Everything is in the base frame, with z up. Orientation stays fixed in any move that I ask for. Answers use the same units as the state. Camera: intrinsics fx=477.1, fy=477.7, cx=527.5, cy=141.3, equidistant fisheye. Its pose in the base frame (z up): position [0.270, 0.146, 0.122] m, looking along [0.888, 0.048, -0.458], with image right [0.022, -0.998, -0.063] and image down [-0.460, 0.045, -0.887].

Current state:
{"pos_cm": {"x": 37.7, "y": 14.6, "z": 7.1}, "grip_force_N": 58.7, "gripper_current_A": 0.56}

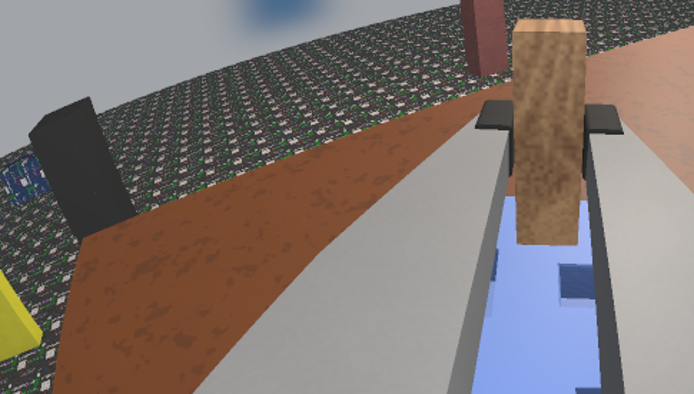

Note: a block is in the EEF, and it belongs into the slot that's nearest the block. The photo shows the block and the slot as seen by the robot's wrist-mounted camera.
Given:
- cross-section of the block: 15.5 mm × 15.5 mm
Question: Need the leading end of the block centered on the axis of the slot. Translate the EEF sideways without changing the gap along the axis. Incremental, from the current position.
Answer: {"x": -0.5, "y": -1.3, "z": -0.2}

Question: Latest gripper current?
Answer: 0.56 A
